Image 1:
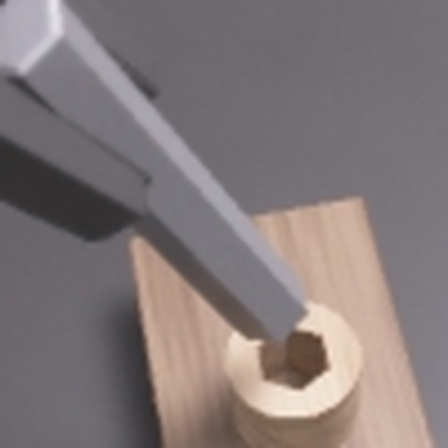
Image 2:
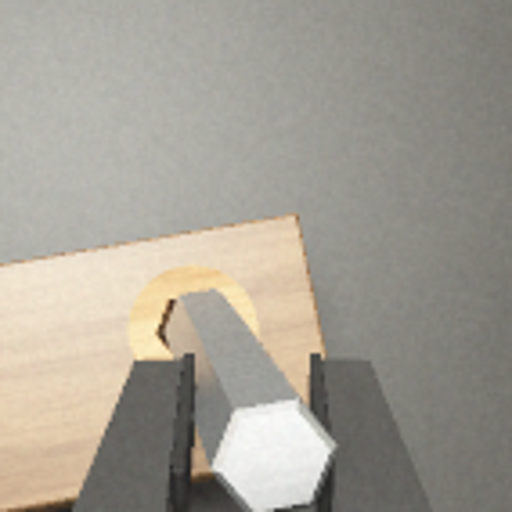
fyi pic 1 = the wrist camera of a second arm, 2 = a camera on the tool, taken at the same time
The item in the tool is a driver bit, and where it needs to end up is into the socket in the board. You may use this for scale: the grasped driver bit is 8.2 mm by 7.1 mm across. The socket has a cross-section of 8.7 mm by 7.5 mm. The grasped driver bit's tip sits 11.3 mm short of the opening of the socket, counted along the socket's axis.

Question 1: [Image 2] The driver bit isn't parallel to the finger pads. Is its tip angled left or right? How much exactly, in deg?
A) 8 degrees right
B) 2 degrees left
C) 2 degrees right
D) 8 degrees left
D

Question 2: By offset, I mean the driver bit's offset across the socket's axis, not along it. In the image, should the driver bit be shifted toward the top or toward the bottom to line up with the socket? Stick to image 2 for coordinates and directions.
Toward the top

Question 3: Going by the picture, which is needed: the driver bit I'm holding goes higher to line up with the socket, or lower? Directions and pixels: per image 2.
higher

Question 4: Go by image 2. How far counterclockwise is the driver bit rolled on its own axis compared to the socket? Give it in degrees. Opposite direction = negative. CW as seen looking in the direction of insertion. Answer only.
0

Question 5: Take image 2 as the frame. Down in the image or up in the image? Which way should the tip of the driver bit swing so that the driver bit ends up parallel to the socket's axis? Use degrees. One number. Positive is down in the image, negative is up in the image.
20

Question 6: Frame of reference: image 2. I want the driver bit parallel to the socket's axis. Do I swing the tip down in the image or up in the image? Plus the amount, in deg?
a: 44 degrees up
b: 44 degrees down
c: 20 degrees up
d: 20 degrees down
d

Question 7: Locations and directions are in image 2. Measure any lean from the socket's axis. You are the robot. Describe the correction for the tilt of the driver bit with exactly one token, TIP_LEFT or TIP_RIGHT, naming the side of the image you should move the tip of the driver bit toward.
TIP_RIGHT

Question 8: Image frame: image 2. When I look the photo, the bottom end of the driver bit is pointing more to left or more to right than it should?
left

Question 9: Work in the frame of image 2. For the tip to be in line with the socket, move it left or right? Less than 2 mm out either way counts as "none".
none

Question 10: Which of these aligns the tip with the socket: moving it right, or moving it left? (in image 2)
left

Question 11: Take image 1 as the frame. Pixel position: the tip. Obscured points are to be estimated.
[274, 311]

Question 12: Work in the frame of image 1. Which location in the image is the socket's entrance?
[293, 357]

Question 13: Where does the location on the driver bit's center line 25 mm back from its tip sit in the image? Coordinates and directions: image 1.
[164, 193]

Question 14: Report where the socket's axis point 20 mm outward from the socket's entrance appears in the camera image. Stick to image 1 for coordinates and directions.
[287, 252]

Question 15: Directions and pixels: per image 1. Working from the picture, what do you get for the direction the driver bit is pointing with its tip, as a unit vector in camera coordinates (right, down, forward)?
[0.33, 0.40, 0.85]

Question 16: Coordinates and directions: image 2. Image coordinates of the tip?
[203, 323]

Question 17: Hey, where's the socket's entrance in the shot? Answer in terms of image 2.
[193, 328]

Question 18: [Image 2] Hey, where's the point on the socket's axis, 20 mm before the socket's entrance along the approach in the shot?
[190, 291]

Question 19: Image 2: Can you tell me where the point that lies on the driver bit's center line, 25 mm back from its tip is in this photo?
[230, 375]

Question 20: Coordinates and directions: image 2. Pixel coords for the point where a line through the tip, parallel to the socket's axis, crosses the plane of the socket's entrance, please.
[203, 341]

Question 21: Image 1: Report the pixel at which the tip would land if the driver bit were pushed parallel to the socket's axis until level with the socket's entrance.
[278, 367]
